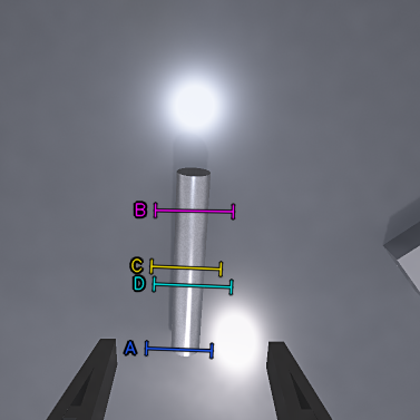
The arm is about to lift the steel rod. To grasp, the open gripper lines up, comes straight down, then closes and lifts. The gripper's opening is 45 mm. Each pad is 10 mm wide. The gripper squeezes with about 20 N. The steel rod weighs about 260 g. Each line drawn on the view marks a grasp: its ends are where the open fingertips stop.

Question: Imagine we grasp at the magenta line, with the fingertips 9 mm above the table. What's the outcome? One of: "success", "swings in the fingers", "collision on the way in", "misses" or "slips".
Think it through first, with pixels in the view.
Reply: Open fingertips: (155, 210) and (233, 211)
Way in: clear.
The fingers overlap it by 10 mm from their tips.
Width at the pads: 19 mm
Once gripped, the pads press on it head-on.
Weight: about 260 g
Center of mass: (189, 267), 37 mm horizontally from the middle of where it's gripped
The pads can hold that.
Answer: success
